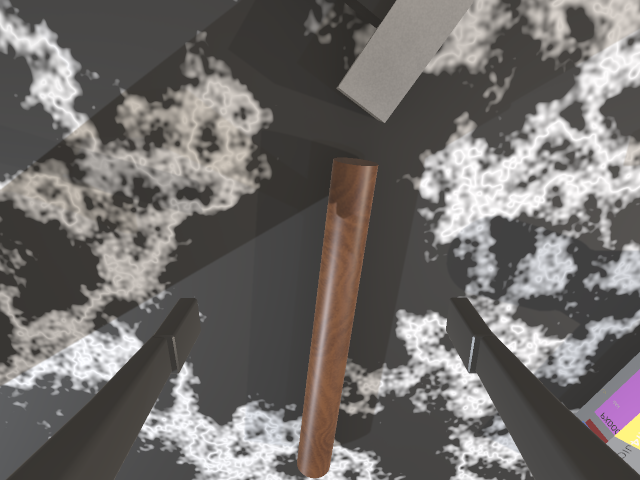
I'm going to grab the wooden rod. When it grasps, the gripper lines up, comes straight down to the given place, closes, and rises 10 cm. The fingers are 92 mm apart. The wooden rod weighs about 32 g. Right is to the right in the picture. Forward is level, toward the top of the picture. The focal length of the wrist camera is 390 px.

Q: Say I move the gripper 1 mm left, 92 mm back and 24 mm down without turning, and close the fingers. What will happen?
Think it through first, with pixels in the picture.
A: Open fingertips: [230, 446] and [410, 447]
Their height above the table: 29 mm
Way in: clear.
Between the pads: nothing. They close 10 mm short of it.
Answer: The fingers miss it, and close on air.
